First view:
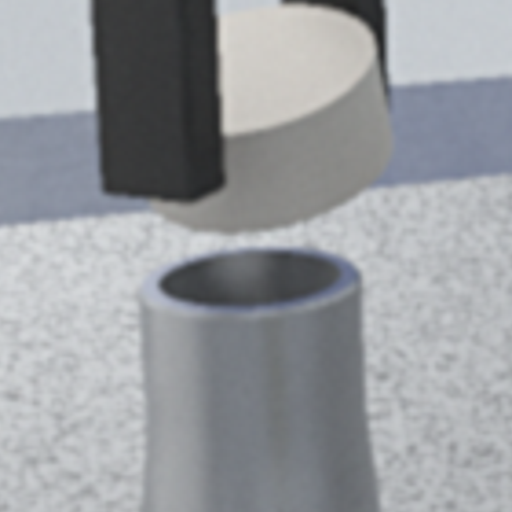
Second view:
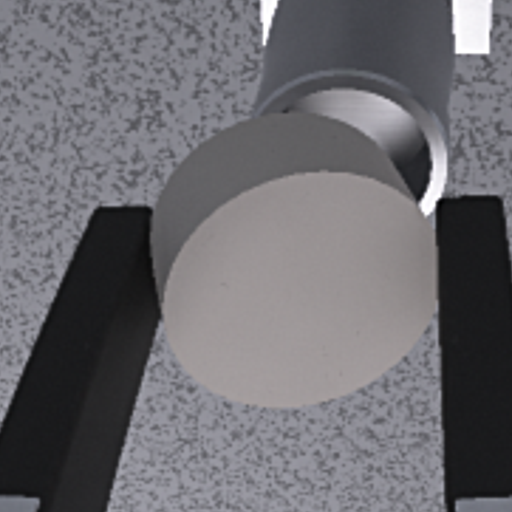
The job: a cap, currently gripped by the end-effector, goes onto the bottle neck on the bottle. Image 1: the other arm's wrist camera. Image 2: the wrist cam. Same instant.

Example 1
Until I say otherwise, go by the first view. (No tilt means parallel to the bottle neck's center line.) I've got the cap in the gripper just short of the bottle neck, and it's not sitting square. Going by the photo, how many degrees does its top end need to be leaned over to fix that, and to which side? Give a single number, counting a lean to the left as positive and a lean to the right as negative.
-9°
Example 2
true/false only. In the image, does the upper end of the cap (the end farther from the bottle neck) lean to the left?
true
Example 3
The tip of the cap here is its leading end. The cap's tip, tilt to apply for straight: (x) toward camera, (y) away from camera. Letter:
x
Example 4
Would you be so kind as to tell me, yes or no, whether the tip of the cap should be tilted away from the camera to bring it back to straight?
No
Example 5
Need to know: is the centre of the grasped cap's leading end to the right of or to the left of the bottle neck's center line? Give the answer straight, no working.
Right
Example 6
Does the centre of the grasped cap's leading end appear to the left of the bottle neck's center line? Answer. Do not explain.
No
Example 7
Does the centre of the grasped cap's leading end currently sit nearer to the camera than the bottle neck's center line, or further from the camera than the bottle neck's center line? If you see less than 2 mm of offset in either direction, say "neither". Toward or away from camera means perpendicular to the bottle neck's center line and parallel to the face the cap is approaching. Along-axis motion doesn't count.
Further
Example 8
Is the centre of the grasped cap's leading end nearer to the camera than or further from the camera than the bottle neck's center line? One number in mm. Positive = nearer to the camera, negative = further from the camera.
-7.9
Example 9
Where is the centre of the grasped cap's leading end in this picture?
[270, 163]
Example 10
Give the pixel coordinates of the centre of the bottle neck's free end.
[250, 277]
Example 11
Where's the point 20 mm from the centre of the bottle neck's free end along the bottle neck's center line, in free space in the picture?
[244, 145]
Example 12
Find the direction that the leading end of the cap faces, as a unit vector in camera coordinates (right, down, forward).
[0.10, 0.86, 0.50]
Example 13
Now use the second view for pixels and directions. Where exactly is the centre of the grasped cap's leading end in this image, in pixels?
[279, 230]
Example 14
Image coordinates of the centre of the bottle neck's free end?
[345, 166]
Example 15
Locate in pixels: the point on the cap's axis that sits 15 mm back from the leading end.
[303, 291]
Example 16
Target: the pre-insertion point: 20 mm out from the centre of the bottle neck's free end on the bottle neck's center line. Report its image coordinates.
[336, 243]
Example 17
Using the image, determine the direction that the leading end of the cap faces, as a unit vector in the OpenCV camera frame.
[-0.39, -0.54, 0.74]
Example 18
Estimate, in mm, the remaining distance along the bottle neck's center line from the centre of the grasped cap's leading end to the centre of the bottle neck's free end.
15.0 mm
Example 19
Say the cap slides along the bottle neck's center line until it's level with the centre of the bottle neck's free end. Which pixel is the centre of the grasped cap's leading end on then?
[291, 174]
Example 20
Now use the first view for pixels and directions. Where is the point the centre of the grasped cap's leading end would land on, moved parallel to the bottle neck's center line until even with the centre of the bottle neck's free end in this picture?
[274, 260]
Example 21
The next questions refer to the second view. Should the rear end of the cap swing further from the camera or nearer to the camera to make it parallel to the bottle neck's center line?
Further
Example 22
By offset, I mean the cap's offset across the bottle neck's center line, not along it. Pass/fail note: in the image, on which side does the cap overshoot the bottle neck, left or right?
Left
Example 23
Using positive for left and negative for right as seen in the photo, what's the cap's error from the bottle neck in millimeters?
+8.1 mm
